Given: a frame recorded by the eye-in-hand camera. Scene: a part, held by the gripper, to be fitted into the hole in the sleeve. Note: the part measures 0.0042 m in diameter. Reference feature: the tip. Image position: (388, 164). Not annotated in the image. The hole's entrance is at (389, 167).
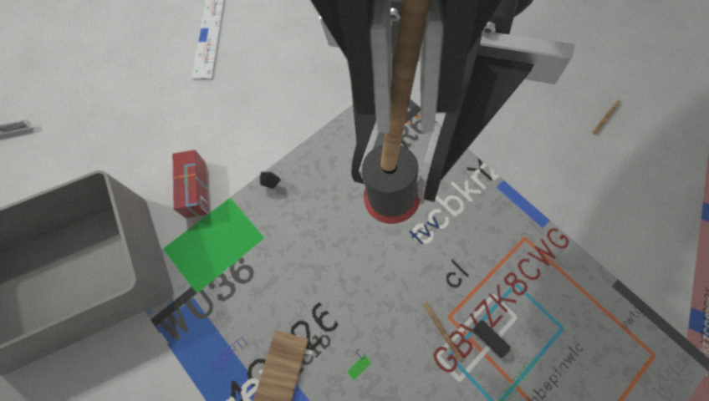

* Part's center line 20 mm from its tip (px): (396, 119)
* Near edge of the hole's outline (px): (390, 174)
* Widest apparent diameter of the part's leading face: 15 px
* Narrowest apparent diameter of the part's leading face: 13 px
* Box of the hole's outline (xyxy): [382, 160, 397, 174]
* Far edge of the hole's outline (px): (389, 160)
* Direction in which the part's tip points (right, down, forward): [-0.01, 0.40, 0.92]
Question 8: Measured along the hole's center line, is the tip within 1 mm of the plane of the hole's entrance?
No
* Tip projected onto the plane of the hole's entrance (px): (389, 178)
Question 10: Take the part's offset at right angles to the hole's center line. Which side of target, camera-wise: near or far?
Near.
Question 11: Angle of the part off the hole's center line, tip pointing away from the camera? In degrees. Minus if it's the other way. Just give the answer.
0
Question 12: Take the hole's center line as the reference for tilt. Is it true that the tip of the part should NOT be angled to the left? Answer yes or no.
yes
